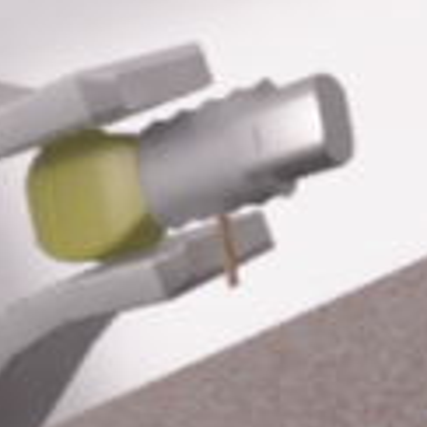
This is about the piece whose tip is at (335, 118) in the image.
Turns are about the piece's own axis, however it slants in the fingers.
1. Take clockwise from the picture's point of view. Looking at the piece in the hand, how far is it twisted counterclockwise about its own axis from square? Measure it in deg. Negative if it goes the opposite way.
-16

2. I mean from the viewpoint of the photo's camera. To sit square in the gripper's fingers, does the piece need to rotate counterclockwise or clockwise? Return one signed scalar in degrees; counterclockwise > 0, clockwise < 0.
16

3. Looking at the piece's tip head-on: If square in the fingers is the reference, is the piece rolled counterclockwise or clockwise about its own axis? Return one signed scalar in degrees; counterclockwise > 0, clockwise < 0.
-16
